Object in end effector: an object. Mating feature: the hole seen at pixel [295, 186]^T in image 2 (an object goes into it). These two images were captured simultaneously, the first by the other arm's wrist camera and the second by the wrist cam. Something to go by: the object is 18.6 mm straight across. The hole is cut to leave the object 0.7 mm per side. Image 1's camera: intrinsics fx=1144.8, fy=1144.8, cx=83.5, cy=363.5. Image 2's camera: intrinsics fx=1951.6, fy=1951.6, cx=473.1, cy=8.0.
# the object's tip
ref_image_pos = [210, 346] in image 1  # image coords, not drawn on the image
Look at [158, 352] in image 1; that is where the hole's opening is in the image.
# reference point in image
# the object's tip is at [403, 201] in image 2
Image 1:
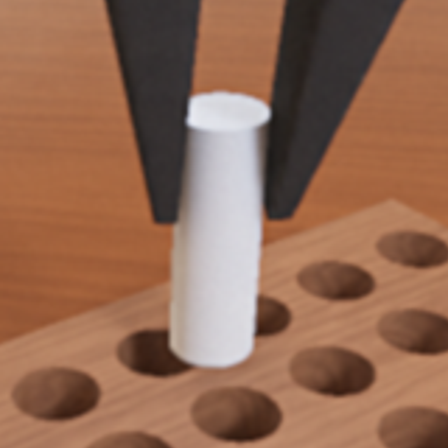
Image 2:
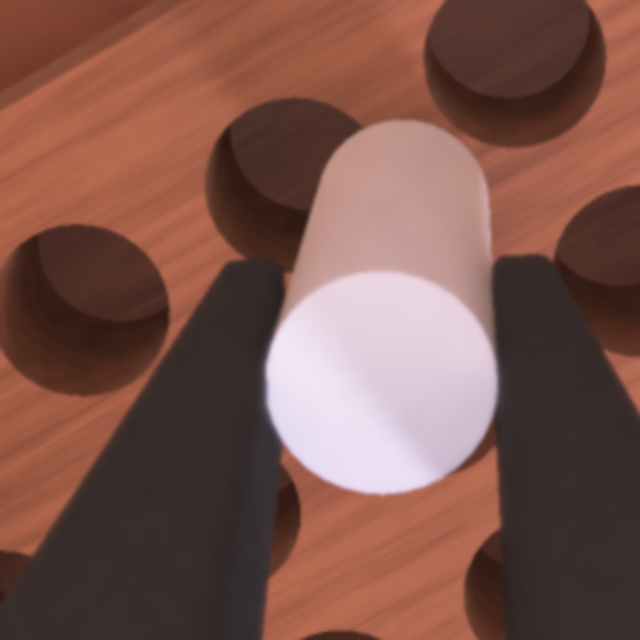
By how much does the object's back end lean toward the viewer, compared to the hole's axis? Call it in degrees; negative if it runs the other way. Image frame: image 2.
1

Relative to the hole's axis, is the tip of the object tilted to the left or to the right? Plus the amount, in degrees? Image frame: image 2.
1° right

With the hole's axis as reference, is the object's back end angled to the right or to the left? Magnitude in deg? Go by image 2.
1° left
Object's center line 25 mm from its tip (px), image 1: [215, 251]
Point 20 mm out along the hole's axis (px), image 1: [160, 278]
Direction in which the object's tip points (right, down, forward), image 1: [0.02, 0.82, 0.57]
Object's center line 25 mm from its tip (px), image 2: [395, 267]
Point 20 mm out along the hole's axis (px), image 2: [279, 238]
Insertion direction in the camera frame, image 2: [-0.01, -0.17, 0.99]
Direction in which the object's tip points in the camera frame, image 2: [0.00, -0.16, 0.99]
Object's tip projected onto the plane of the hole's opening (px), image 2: [403, 196]
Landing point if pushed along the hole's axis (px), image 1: [210, 353]

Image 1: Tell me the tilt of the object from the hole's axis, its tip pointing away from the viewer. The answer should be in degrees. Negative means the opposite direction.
-1
